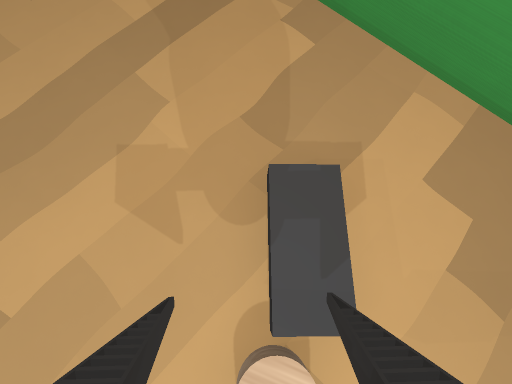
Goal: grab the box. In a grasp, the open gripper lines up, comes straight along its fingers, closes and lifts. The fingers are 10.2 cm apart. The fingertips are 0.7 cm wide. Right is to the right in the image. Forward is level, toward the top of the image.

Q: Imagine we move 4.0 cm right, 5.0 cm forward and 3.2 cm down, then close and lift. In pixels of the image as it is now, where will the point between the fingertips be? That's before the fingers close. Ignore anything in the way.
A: (298, 232)

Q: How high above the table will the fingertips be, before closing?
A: 1.0 cm

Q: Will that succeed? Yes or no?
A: Yes

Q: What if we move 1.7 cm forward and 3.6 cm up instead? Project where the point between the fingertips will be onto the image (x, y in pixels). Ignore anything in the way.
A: (251, 270)

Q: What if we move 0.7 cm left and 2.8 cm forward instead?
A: (241, 256)

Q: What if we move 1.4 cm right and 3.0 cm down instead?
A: (269, 296)

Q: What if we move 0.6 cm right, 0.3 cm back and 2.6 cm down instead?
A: (259, 301)

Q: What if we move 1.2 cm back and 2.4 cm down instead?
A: (250, 314)
